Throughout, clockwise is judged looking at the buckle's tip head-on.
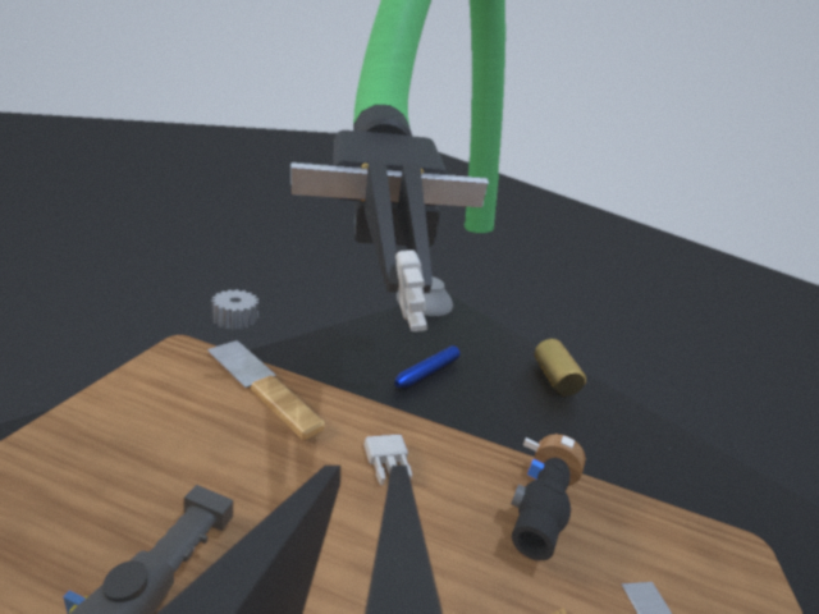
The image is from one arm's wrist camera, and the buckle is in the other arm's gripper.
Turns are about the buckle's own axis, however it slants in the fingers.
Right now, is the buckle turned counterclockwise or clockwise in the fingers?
Counterclockwise
